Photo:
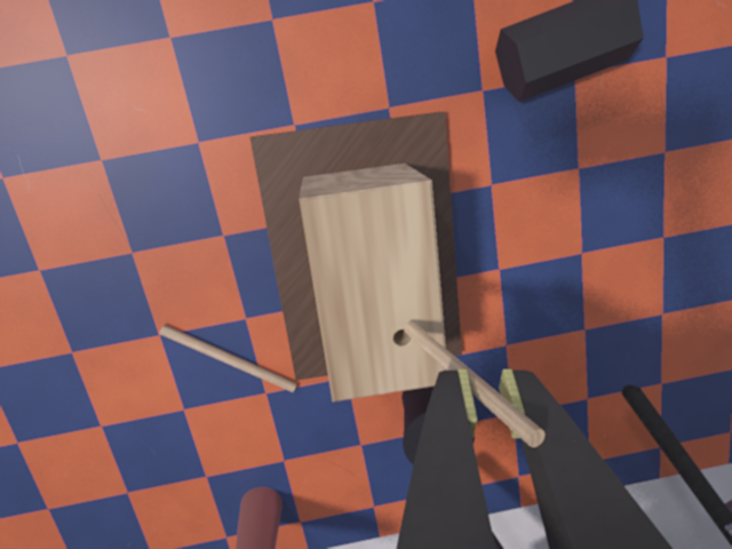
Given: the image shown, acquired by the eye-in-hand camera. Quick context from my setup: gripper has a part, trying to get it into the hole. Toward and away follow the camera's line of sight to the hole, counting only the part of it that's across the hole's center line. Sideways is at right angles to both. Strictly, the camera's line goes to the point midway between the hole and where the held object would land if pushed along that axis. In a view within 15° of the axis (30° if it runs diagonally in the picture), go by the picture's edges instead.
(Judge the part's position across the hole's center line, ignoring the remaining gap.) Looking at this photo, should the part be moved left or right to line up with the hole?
It should be moved left.
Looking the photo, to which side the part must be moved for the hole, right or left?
Left
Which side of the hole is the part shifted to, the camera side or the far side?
The camera side, 3 mm.
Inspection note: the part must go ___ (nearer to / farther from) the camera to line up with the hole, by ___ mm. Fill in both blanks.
Farther from, 3 mm
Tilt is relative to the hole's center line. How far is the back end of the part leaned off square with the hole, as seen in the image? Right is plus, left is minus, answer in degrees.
15°
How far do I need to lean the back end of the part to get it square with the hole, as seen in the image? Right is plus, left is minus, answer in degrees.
-15°
